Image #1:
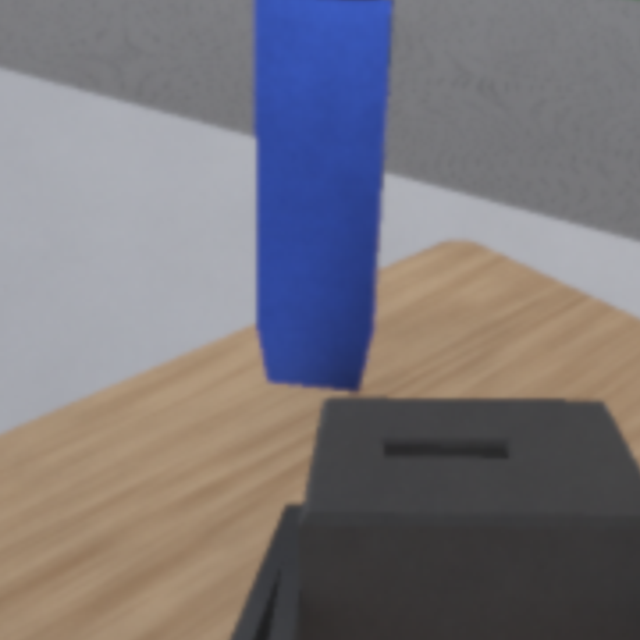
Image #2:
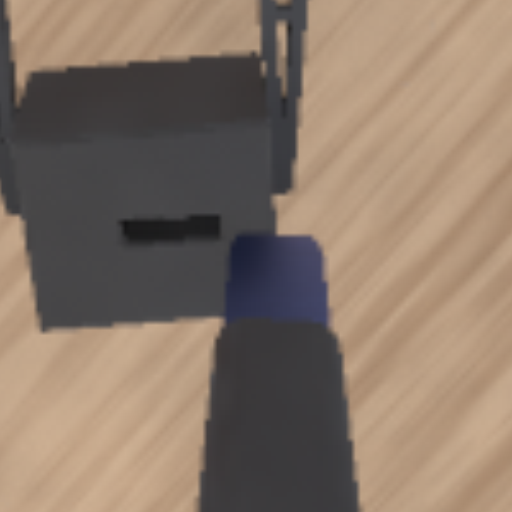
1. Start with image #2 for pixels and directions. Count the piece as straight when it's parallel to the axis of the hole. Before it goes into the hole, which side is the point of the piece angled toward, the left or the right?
It's angled toward the right.
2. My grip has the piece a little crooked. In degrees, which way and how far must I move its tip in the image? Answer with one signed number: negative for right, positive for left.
3°
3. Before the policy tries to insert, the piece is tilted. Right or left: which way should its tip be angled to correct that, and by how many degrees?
Left, 3 degrees
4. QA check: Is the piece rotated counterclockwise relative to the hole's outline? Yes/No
No
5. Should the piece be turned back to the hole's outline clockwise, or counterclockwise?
counterclockwise
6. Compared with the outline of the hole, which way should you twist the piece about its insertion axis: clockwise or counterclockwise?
Twist it counterclockwise.
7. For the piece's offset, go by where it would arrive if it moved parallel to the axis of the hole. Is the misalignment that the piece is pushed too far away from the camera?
No
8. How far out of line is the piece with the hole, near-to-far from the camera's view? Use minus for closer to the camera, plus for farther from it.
-1.9 mm
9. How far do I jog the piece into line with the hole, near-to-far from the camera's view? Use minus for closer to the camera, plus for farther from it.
+1.9 mm
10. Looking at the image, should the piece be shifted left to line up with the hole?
Yes
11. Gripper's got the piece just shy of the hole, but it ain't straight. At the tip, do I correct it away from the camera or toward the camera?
Toward
